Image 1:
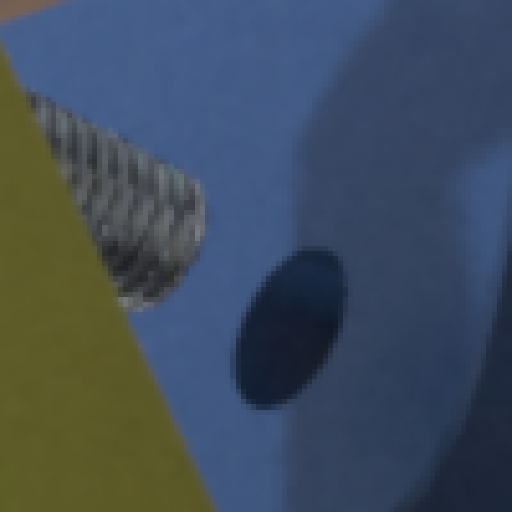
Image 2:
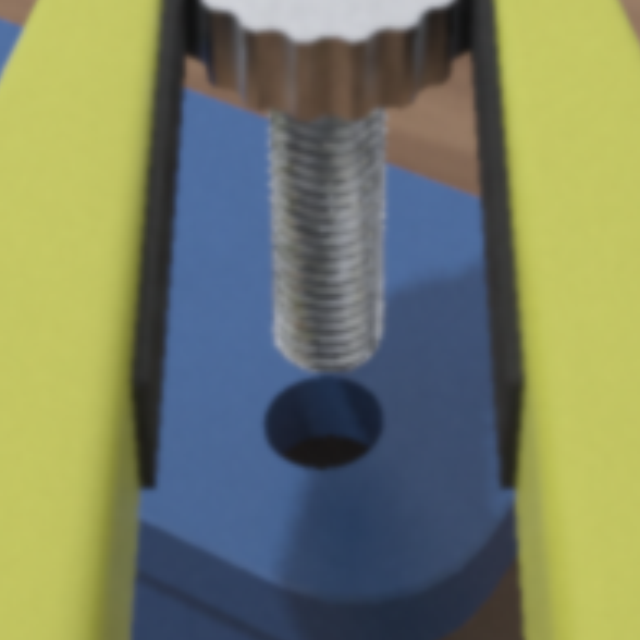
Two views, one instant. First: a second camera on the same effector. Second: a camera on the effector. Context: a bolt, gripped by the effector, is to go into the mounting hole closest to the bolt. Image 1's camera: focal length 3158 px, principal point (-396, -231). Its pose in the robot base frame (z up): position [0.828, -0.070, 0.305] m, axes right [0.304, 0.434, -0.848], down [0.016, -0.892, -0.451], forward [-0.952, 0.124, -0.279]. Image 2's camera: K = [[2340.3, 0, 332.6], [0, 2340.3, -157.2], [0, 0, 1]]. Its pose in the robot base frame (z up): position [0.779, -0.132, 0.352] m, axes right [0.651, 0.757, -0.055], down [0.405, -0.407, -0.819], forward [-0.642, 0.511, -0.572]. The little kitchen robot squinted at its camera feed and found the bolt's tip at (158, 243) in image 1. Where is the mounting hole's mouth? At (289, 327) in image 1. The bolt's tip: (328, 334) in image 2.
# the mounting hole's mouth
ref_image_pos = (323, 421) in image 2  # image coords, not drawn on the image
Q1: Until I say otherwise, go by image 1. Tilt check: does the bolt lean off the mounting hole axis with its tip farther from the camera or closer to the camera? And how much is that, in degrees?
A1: farther, 5°

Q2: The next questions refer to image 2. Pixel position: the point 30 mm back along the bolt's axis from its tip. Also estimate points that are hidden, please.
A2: (327, 31)

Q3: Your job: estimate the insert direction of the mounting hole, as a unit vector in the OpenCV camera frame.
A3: [0.05, 0.82, 0.57]

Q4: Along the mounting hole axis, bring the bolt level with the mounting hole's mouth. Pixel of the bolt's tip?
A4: (334, 419)

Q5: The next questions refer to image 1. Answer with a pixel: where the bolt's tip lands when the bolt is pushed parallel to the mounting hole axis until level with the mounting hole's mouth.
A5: (298, 315)

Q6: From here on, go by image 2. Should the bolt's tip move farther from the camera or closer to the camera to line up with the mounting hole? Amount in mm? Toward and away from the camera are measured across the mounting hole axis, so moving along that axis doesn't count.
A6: closer, 0.2 mm

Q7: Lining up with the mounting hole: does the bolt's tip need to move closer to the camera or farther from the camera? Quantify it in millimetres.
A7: closer, 0.2 mm

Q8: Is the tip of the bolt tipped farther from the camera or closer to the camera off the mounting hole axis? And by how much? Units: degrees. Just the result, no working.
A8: farther, 4°

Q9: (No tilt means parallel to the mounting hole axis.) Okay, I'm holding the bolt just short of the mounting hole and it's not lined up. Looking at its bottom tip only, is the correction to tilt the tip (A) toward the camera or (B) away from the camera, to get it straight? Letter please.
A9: A
